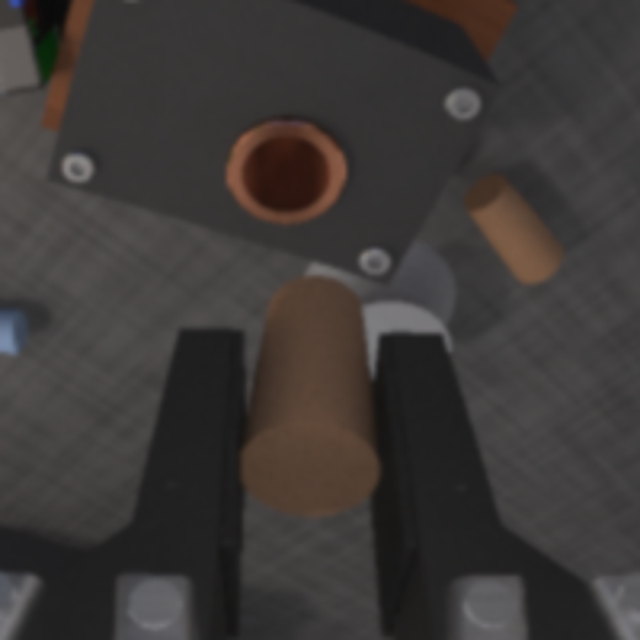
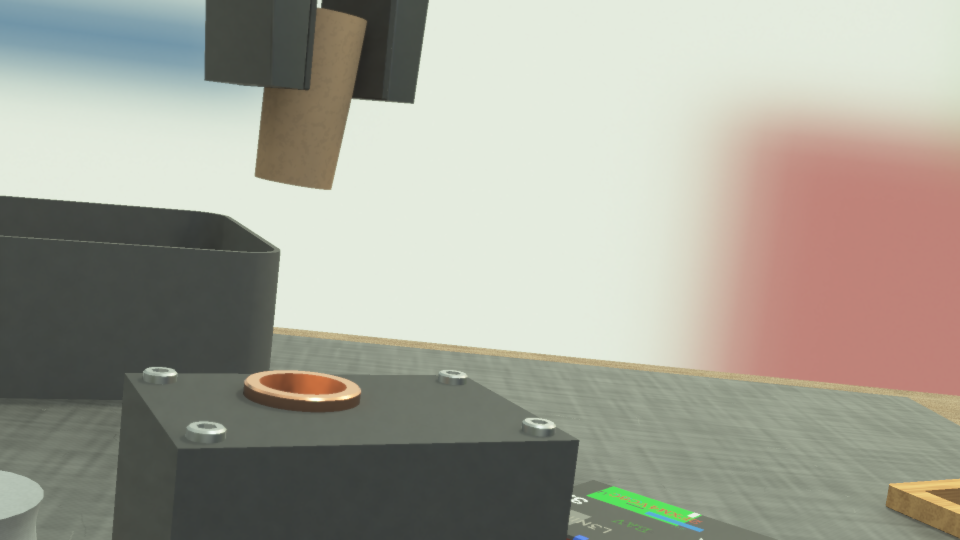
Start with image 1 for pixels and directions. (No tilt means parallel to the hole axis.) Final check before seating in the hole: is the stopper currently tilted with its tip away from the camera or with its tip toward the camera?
It is tilted with its tip 2° away from the camera.
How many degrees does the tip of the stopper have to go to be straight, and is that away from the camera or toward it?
2°, toward the camera
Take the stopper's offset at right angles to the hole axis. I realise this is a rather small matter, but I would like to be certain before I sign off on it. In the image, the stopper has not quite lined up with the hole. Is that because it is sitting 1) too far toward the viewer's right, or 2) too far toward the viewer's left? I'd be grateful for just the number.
1
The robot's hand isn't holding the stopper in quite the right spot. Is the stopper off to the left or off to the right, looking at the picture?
It's off to the right.
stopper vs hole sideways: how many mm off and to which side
4.2 mm, right
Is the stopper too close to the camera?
No.
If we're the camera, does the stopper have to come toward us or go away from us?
toward us
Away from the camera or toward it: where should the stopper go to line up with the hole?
Toward it
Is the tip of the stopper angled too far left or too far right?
Too far right
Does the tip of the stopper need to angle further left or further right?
Further left
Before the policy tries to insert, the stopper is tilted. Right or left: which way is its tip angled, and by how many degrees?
Right, 3 degrees
